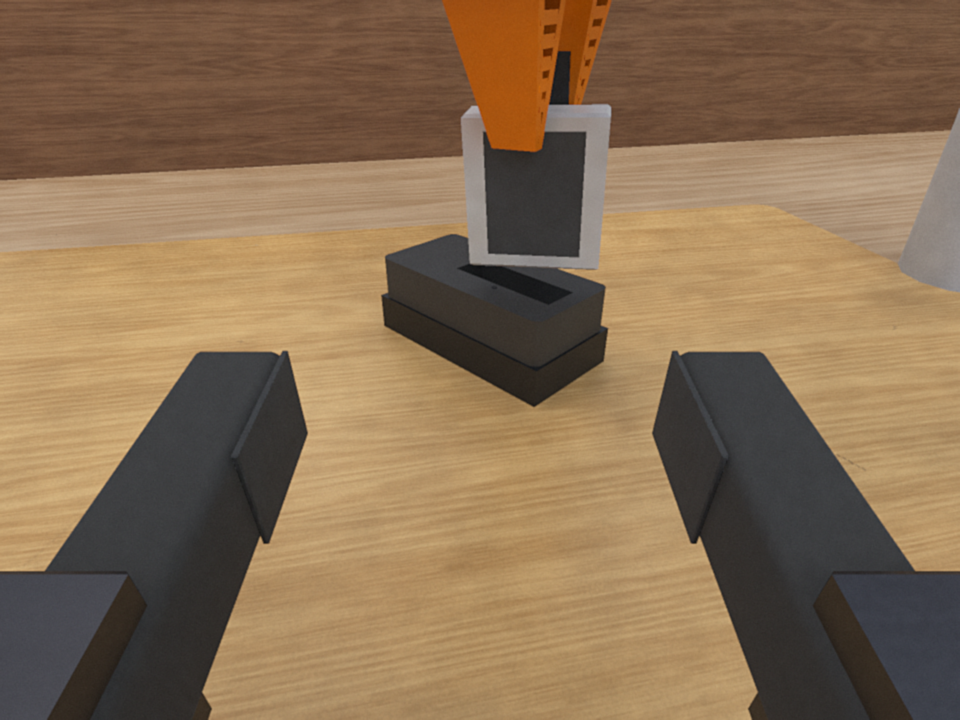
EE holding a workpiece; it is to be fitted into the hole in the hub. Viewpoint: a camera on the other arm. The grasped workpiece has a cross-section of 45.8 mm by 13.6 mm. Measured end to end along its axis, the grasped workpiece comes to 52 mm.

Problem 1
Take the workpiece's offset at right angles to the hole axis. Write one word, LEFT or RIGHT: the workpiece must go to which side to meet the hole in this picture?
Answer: LEFT
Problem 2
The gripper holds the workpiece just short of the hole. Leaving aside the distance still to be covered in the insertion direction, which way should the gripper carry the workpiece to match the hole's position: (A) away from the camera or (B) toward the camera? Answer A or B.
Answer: A
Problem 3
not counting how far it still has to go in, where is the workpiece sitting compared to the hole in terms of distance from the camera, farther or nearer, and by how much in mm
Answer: nearer, 3.3 mm
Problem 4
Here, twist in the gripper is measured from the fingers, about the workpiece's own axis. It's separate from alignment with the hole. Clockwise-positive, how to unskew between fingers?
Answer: +19°
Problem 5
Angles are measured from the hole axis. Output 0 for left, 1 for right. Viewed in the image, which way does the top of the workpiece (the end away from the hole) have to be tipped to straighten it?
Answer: 1
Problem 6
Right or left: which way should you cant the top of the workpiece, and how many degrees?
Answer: Right, 2 degrees
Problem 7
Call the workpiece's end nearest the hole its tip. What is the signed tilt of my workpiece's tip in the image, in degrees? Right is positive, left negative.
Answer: 2°
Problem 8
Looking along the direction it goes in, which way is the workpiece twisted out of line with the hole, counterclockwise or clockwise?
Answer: It's twisted 33° counterclockwise out of line.
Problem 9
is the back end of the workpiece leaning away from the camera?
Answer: no
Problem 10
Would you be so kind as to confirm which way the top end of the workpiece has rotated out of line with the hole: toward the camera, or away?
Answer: Toward
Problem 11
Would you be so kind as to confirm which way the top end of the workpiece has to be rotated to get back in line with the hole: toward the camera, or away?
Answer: Away
